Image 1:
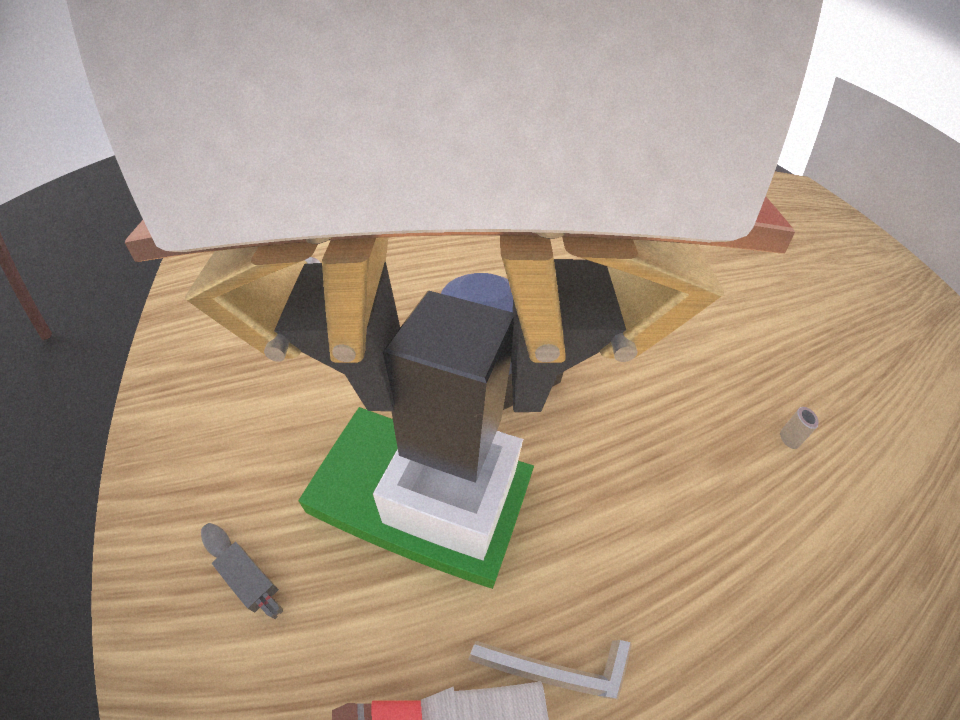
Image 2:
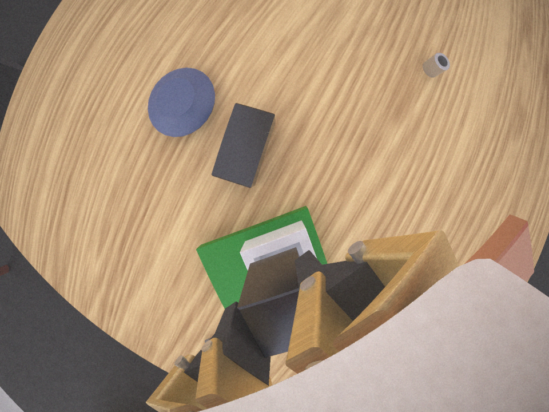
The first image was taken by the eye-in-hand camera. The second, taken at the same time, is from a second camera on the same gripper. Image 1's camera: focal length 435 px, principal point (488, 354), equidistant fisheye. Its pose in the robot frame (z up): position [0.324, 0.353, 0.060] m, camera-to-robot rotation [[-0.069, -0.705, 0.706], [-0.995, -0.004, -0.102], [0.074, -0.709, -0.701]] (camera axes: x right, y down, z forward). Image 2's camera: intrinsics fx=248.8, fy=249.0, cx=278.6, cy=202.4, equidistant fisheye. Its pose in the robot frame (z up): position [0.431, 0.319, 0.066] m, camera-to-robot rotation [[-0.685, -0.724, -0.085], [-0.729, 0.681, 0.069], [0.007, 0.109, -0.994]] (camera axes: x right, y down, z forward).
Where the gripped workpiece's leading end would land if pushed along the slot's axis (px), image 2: (281, 268)
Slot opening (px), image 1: (451, 465)
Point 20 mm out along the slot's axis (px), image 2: (286, 288)

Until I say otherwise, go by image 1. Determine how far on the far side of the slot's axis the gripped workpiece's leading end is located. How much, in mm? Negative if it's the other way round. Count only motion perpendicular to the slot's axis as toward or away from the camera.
2.8

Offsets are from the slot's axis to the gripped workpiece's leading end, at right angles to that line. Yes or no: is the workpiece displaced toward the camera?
No
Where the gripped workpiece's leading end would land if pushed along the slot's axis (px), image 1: (451, 458)
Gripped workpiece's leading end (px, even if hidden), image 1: (451, 438)
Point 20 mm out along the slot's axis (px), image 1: (452, 428)
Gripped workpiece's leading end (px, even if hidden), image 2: (281, 276)
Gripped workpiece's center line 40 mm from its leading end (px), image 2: (283, 322)
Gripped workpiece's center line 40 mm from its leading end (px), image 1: (453, 338)

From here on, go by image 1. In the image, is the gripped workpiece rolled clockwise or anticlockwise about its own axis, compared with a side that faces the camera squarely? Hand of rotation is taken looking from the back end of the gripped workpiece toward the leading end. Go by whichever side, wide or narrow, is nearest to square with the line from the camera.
Clockwise
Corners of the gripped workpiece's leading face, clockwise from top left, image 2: (251, 263), (295, 248), (310, 287), (268, 301)

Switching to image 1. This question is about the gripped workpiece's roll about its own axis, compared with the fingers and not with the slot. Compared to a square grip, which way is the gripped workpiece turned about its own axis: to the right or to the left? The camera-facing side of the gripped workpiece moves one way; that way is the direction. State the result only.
Left
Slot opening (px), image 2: (284, 271)

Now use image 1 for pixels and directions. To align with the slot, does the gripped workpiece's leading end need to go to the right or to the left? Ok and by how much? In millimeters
0.0 mm

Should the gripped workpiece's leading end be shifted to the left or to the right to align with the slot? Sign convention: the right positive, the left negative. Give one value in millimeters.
0.0
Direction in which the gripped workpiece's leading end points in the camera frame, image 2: [-0.01, -0.11, 0.99]
